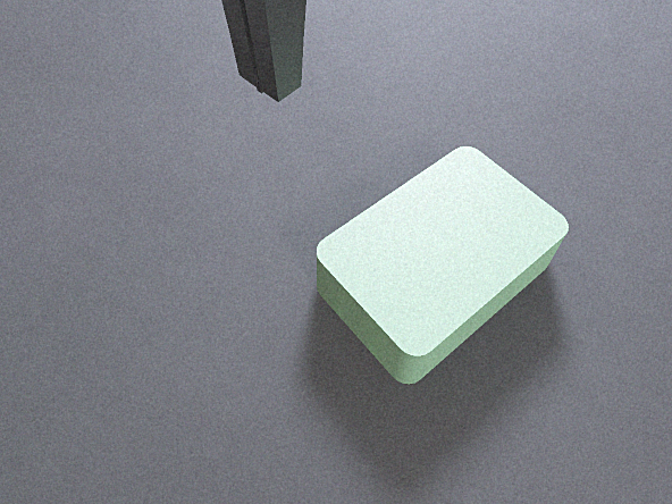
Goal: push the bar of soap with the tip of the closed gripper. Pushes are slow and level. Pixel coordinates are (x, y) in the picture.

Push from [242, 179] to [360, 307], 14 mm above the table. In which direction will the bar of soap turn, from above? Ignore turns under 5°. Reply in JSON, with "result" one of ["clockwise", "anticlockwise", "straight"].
{"result": "anticlockwise"}
